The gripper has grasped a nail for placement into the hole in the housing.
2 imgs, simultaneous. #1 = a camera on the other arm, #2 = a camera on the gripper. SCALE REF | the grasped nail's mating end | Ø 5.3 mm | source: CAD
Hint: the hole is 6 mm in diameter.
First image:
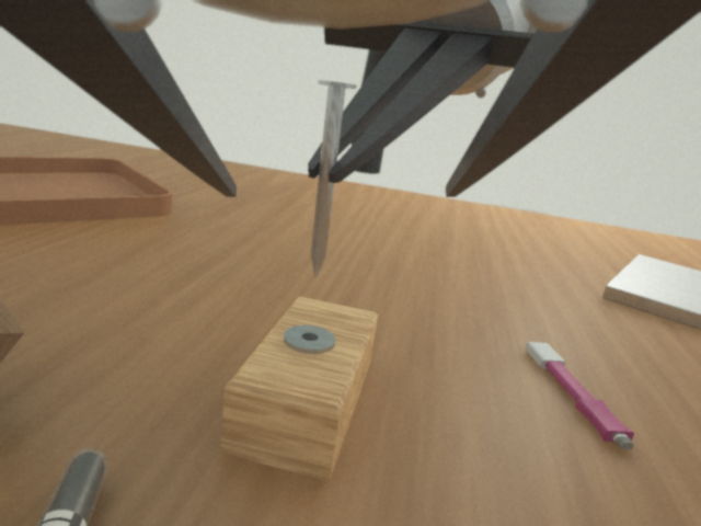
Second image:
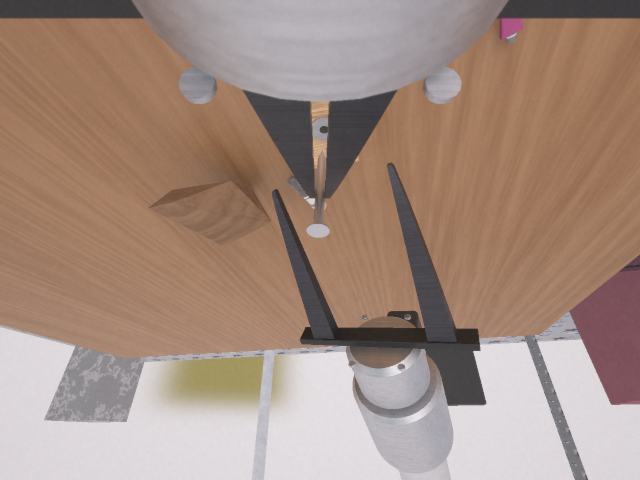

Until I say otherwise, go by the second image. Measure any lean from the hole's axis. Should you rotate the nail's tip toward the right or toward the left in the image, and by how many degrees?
Toward the left, 1.9°
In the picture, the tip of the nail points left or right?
right
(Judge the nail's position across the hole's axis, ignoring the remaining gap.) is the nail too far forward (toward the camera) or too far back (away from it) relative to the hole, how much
too far forward, 1.0 mm
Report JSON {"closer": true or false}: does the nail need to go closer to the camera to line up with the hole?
{"closer": false}
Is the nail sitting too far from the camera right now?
No
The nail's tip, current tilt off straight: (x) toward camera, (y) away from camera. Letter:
y
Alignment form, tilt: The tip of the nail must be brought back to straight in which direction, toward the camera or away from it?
The tip must be brought back 2.3° toward the camera.
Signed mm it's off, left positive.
1.0 mm
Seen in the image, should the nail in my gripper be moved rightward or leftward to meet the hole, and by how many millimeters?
Rightward, 1.0 mm
